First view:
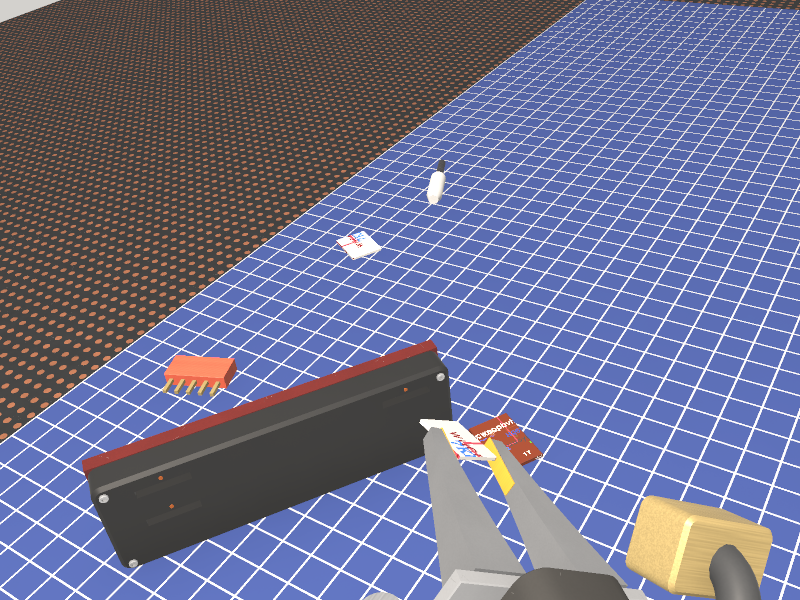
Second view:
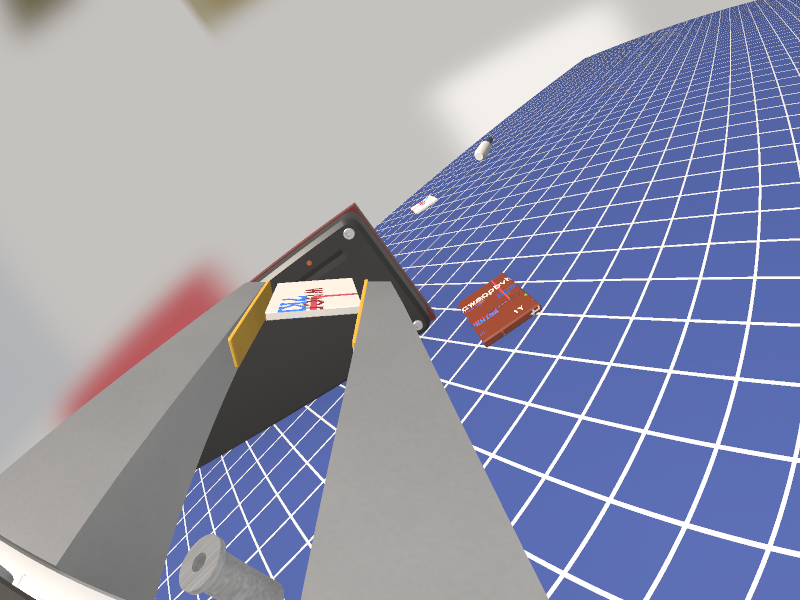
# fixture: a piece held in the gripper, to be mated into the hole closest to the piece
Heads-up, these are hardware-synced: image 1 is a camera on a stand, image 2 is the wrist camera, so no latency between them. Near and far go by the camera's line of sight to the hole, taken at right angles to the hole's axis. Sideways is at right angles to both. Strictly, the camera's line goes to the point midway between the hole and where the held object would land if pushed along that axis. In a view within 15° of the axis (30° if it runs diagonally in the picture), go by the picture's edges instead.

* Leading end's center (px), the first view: (438, 421)
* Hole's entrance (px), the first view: (406, 396)
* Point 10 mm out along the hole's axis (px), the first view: (414, 408)
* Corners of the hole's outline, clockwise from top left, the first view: (382, 402), (429, 384), (430, 391), (383, 408)
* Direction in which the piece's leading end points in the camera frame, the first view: [-0.53, -0.42, 0.74]
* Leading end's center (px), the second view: (315, 283)
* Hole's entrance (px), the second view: (317, 272)
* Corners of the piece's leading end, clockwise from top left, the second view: (277, 283), (351, 277), (352, 284), (278, 289)
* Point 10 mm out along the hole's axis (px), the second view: (314, 281)
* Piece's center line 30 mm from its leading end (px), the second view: (313, 310)
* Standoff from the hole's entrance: 27.3 mm
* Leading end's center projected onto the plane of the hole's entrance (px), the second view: (323, 258)
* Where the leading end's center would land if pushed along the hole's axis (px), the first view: (415, 388)
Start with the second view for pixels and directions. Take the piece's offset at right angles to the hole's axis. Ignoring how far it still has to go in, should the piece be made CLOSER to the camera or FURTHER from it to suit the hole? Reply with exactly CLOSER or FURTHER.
FURTHER
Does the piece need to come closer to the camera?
No.
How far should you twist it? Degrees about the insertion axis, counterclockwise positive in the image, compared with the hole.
+34
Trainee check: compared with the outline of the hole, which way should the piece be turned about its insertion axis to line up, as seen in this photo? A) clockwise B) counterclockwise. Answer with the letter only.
B
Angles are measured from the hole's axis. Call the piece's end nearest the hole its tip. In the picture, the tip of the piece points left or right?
left
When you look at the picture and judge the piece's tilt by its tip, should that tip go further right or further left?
The tip should go further right.
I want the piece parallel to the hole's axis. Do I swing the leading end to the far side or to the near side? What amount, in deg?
Near side, 9°
